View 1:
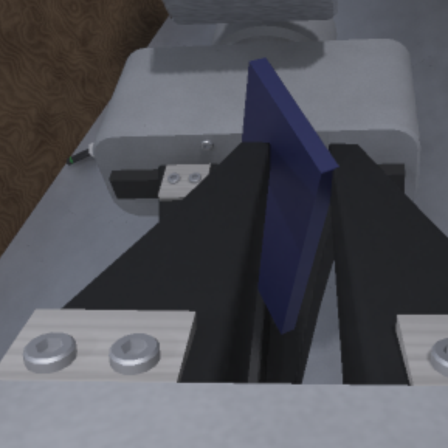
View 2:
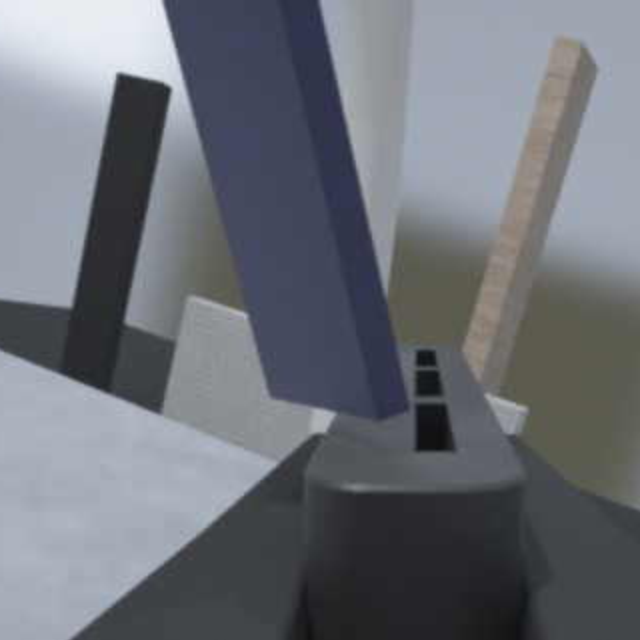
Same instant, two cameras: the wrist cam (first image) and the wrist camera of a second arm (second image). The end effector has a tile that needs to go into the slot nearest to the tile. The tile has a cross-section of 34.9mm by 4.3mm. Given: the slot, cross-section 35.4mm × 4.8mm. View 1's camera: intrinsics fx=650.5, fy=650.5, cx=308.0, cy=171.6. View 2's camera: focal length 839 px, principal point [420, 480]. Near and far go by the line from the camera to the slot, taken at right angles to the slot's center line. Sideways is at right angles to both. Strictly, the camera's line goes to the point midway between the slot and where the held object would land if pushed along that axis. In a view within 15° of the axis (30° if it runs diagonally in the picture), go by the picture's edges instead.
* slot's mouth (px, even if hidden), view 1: [220, 299]
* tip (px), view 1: [262, 283]
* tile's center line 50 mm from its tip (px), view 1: [279, 182]
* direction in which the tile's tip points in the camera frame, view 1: [-0.14, 0.62, 0.77]
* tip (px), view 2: [331, 404]
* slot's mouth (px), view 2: [432, 423]
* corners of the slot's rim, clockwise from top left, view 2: [414, 402], [446, 402], [456, 452], [414, 452]
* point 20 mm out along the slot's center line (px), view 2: [434, 269]
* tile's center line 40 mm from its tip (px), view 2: [247, 68]
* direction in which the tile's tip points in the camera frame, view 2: [0.21, 0.93, 0.29]
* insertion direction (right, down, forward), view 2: [-0.01, 0.97, 0.25]
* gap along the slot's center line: 3.1 mm
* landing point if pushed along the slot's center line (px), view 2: [331, 428]
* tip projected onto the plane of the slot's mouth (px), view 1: [263, 287]
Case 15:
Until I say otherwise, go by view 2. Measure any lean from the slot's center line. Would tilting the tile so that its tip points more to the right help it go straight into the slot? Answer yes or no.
no
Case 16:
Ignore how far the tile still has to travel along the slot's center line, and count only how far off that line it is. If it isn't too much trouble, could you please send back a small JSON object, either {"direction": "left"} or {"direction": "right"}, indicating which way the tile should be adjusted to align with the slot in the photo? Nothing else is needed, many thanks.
{"direction": "right"}
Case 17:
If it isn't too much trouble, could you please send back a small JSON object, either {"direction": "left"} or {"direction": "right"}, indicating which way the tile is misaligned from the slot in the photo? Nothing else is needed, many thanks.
{"direction": "left"}
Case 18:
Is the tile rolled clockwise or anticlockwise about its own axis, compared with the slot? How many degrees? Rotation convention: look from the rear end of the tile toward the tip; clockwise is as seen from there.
anticlockwise, 30°
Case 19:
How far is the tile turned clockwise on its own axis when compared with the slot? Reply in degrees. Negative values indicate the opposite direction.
-30
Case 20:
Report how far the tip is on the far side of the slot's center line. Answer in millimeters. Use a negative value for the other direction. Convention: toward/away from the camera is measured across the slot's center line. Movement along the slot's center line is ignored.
-3.2
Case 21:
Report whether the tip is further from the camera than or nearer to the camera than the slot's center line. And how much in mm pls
nearer, 3.2 mm
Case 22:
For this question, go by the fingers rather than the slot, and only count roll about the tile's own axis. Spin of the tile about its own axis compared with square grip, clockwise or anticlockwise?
anticlockwise
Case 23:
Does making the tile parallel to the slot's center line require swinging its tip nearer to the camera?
yes
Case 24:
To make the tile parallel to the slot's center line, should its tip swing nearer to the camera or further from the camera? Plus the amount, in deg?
nearer, 2°
